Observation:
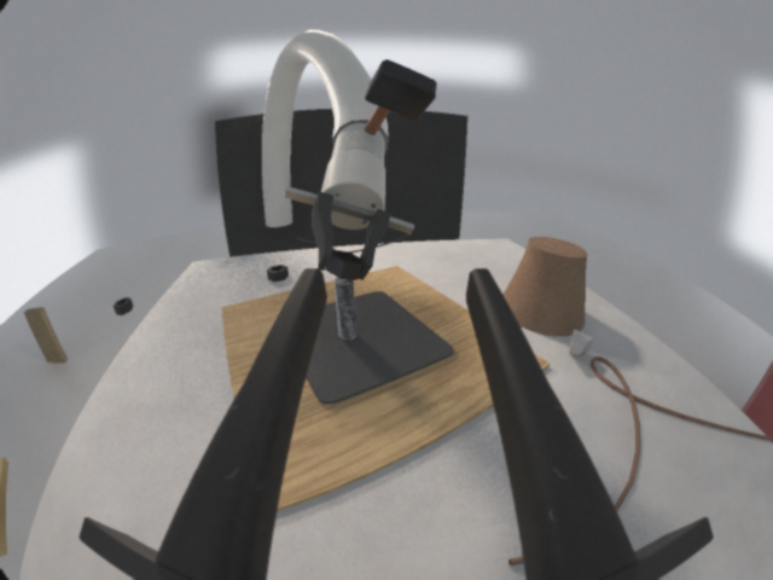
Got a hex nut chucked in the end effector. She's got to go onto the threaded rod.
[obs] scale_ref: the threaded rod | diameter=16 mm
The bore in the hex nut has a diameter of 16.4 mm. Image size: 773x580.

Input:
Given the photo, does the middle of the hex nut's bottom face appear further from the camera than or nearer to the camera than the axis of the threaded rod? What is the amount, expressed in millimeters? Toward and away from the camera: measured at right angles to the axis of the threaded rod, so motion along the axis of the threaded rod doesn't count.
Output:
Hard to tell from this view: probably between 3 mm nearer and 7 mm further. A closer look or another angle would help.
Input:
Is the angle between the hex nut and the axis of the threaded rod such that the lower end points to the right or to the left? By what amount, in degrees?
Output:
left, 20°
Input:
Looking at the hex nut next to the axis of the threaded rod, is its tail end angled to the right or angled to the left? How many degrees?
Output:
right, 20°
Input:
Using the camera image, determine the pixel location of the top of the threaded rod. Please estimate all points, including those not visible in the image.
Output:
(343, 279)
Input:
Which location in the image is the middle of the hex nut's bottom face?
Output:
(342, 272)
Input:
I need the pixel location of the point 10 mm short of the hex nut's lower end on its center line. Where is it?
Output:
(345, 260)
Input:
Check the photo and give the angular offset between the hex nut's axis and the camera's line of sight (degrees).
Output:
70°
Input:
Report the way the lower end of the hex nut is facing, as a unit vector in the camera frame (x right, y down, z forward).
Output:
[-0.35, 0.87, 0.34]
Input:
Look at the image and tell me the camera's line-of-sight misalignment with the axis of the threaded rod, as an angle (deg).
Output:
65°
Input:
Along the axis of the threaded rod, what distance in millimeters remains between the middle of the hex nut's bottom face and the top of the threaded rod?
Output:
6 mm
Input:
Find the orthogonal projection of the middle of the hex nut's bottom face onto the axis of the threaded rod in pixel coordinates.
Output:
(343, 272)
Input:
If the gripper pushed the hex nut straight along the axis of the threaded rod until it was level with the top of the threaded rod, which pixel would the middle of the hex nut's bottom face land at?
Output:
(342, 279)
